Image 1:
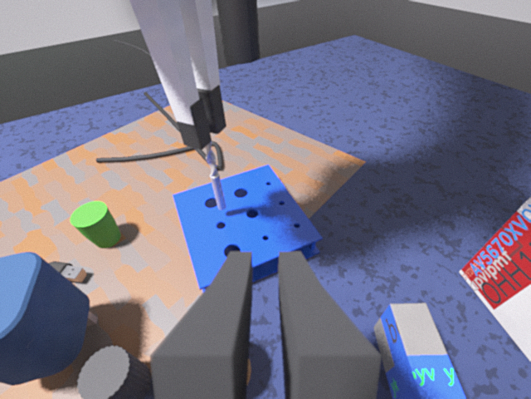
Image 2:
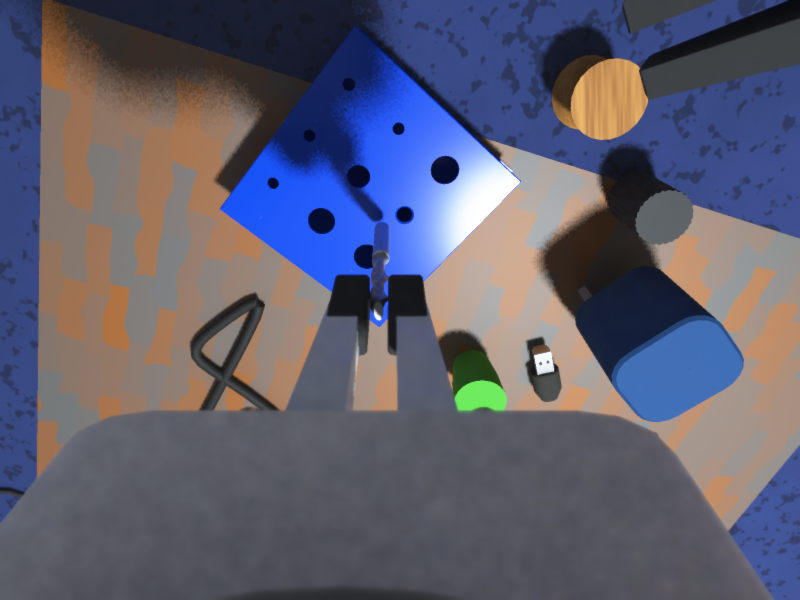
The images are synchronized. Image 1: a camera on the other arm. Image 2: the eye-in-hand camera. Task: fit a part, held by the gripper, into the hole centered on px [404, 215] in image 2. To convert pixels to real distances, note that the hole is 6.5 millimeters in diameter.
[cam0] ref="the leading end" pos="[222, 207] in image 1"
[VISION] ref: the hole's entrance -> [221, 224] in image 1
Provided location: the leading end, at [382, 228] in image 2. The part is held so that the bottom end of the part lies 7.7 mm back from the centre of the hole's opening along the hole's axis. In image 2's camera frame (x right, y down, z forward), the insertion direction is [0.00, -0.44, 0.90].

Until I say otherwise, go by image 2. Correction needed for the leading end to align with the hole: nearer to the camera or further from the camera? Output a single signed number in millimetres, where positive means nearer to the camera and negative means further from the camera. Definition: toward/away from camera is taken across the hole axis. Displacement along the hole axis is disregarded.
+2.9

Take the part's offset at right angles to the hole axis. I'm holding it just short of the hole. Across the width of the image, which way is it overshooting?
To the left.

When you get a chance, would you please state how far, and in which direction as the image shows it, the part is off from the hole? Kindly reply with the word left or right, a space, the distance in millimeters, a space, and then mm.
left 8.9 mm
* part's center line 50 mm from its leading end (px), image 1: [208, 148]
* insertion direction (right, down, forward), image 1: [0.04, 0.69, 0.72]
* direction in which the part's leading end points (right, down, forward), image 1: [0.04, 0.69, 0.72]
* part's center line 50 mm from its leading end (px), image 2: [379, 282]
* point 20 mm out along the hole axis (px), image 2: [405, 231]
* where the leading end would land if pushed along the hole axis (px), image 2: [382, 222]
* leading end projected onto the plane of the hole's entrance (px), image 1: [224, 214]
